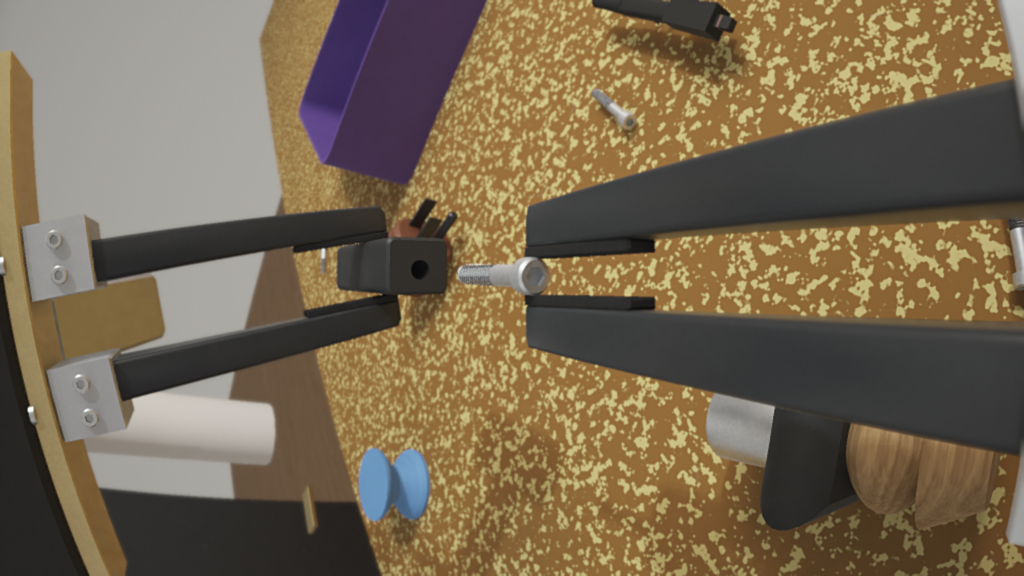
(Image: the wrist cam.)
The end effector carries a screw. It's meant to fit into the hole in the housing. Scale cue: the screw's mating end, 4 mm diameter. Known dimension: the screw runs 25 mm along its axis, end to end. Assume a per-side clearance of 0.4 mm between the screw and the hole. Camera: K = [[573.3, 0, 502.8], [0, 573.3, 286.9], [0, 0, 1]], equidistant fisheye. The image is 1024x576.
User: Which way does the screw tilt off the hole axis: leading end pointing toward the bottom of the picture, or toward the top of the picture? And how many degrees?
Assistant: up, 1°

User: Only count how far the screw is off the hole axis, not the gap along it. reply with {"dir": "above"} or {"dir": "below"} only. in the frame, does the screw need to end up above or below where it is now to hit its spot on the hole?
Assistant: {"dir": "above"}

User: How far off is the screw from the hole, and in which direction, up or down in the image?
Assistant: 1.2 mm down
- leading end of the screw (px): [466, 274]
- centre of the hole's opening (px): [420, 269]
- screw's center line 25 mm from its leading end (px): [534, 276]
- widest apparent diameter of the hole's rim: 20 px
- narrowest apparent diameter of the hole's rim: 18 px
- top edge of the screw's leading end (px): [465, 264]
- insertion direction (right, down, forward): [-0.51, -0.02, 0.86]
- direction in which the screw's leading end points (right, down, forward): [-0.50, -0.03, 0.86]
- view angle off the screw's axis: 26°
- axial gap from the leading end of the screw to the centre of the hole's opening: 23.7 mm
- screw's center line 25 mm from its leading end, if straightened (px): [536, 274]
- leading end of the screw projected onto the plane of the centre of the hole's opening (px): [420, 274]
